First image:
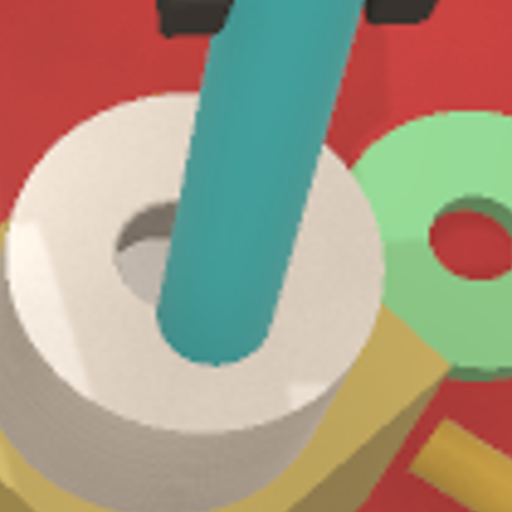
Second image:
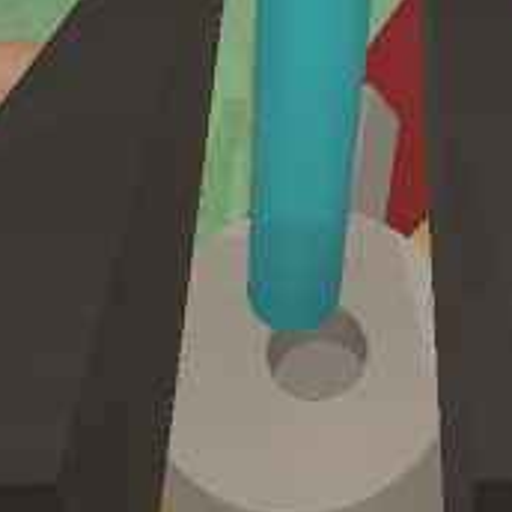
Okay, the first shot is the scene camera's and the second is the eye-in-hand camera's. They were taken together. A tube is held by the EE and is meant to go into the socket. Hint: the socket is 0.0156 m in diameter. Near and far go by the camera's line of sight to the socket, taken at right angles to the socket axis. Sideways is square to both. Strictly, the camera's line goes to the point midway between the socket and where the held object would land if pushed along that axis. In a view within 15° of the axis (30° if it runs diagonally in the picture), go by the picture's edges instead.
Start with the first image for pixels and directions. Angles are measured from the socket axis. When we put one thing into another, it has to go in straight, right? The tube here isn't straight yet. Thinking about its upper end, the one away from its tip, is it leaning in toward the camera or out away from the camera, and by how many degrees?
In toward the camera, 2 degrees.
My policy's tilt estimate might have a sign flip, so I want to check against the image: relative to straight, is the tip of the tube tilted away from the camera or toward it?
The tip is tilted away from the camera.
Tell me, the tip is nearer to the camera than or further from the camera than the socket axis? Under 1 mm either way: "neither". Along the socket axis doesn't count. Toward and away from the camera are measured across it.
Nearer
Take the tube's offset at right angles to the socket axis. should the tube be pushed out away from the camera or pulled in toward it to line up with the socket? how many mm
pushed out away from the camera, 7 mm
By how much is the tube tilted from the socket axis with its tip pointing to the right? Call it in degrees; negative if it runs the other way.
+5
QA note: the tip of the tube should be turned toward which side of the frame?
Left
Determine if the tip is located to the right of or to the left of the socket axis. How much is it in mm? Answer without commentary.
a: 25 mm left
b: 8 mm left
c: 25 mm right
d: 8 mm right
d
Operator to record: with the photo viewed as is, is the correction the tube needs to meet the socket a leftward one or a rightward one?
Leftward
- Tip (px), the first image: [214, 313]
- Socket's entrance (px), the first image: [175, 253]
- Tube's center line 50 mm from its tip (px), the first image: [256, 140]
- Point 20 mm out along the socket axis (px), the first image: [203, 185]
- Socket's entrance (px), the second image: [316, 347]
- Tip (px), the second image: [294, 289]
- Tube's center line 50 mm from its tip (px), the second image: [309, 71]
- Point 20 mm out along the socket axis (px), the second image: [311, 269]
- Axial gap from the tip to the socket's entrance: 1 mm
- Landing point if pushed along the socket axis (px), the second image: [294, 292]
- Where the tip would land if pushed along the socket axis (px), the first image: [213, 316]
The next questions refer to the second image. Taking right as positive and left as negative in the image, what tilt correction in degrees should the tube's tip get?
5°
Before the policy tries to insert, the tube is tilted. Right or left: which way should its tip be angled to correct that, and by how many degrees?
Right, 5 degrees
